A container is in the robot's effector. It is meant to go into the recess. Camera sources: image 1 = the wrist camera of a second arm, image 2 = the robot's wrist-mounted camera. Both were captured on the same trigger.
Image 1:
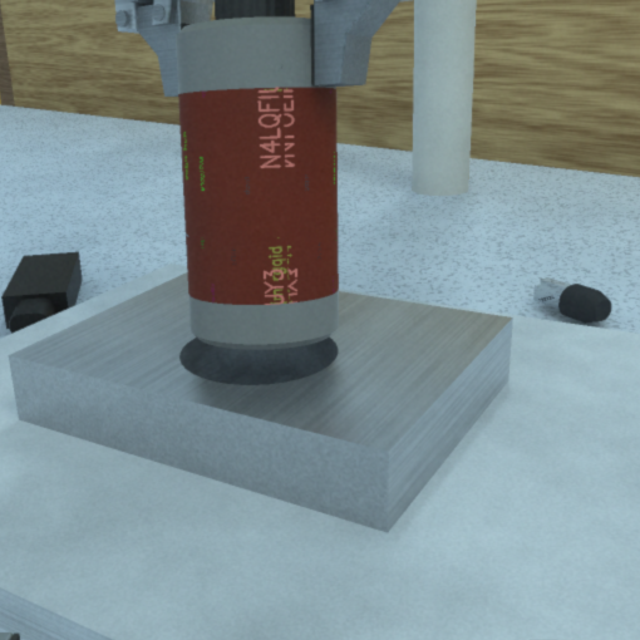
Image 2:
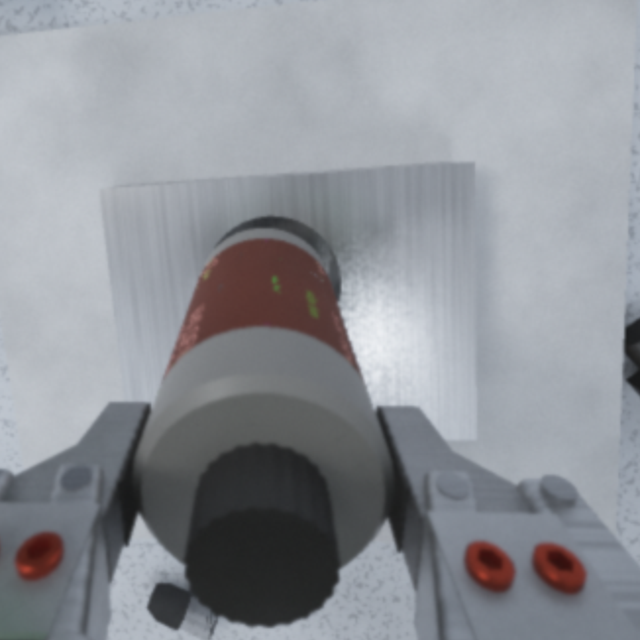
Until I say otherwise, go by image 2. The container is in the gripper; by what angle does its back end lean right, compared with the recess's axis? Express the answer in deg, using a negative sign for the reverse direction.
+6
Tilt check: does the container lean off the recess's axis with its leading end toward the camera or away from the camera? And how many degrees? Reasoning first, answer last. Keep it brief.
If it were straight, the container would be seen about 17° from end-on
It's seen about 23° from end-on
Its back end leans 23 - 17 = 6° away from the camera, so its leading end points toward the camera
Final answer: 6° toward
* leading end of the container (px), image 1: (264, 332)
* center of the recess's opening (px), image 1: (258, 351)
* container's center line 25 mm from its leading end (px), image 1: (262, 248)
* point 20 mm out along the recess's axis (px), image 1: (255, 287)
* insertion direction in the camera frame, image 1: [0.05, 0.93, 0.36]
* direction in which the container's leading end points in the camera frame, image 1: [0.03, 0.97, 0.22]
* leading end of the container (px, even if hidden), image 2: (263, 289)
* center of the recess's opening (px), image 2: (272, 283)
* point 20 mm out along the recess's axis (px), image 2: (268, 301)
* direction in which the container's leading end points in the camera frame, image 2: [0.02, -0.27, 0.96]
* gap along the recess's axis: 6.3 mm
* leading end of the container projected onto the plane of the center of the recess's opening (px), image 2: (265, 284)
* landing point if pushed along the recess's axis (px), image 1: (265, 352)
